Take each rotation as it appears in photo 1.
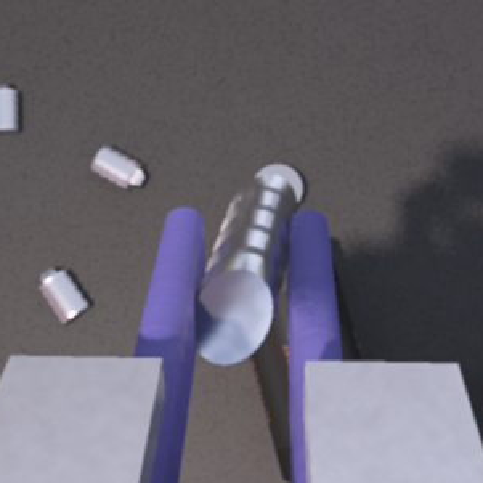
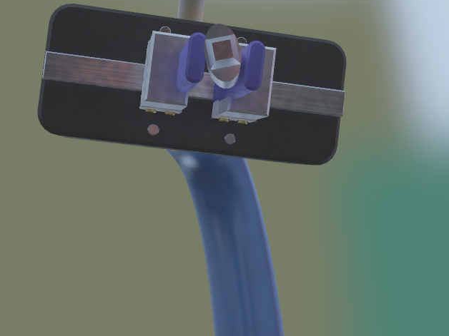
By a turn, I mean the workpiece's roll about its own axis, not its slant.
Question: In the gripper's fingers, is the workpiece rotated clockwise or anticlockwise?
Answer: clockwise
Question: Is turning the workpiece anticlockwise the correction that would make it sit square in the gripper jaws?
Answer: yes
